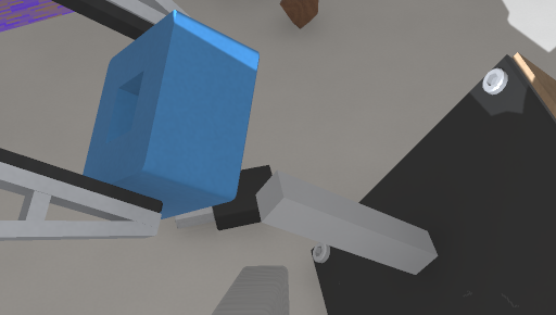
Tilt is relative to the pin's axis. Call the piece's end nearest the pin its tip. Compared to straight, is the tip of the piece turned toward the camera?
No
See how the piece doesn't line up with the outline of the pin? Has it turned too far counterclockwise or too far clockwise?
clockwise
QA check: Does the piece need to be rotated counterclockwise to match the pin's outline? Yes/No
Yes
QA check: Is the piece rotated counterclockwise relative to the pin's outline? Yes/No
No
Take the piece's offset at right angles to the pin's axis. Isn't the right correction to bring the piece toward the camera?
No
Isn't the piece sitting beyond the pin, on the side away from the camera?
No
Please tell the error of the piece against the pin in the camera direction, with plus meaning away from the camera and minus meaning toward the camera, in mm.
-4 mm
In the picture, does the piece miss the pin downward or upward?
It misses upward in the picture.
